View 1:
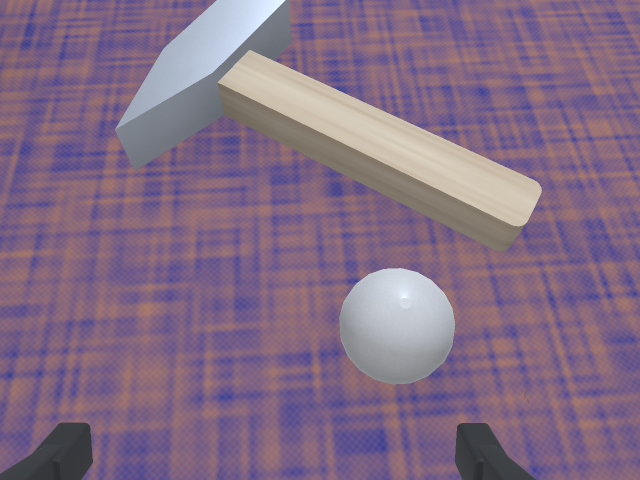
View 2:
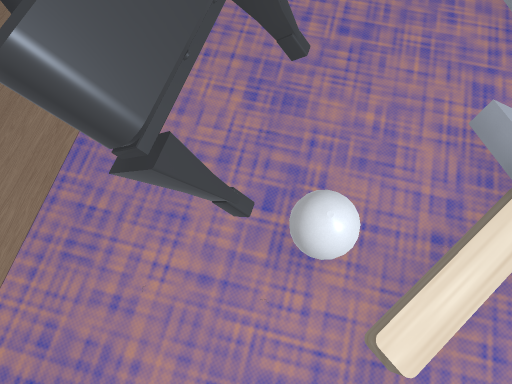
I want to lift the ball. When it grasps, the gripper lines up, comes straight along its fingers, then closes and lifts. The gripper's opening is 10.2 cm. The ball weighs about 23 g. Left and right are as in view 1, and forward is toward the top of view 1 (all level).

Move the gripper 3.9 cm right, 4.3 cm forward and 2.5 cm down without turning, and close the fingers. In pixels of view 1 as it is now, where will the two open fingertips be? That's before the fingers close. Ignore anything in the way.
(251, 327) and (530, 328)

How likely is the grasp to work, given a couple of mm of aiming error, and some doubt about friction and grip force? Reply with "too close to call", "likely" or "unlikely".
likely

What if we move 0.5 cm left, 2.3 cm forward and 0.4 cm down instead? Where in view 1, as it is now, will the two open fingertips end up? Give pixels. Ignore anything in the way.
(94, 364) and (425, 365)

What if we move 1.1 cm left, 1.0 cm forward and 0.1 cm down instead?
(61, 405) and (412, 406)

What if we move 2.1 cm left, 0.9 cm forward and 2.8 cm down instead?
(66, 425) and (370, 426)
